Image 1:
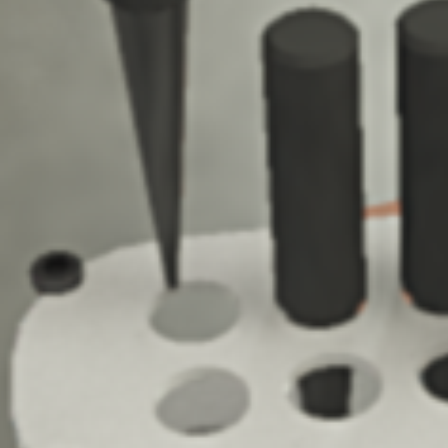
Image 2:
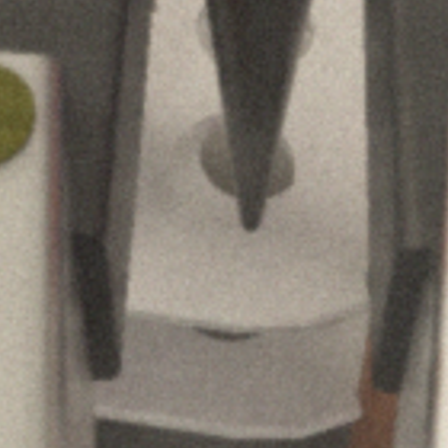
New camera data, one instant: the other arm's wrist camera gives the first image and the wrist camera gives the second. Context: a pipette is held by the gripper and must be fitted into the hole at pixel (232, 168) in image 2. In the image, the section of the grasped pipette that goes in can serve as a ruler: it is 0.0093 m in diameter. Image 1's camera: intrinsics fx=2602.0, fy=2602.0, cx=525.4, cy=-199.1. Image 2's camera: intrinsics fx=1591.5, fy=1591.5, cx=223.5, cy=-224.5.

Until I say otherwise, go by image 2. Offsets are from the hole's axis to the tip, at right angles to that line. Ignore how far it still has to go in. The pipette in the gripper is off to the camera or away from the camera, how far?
To the camera, 5.2 mm.
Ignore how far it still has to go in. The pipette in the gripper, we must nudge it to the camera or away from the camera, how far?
Away from the camera, 5.2 mm.
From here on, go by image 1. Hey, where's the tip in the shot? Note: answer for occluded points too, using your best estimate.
(172, 285)
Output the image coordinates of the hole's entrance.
(194, 311)
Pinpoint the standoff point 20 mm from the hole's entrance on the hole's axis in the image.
(184, 179)
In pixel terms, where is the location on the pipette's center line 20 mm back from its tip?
(161, 154)
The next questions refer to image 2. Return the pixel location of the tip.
(250, 221)
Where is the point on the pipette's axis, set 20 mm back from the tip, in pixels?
(255, 100)
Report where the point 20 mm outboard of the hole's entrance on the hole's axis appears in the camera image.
(234, 44)
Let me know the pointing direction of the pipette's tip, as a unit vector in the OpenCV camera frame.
[0.00, 0.68, 0.74]
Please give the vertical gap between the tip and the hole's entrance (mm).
0.1 mm
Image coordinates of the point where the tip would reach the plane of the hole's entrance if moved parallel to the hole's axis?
(250, 222)
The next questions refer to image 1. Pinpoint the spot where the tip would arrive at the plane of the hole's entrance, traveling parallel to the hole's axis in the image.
(172, 286)
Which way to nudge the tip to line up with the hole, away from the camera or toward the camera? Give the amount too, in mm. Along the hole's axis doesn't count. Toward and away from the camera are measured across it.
Toward, 4.9 mm
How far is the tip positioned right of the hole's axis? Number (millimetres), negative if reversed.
-2.4
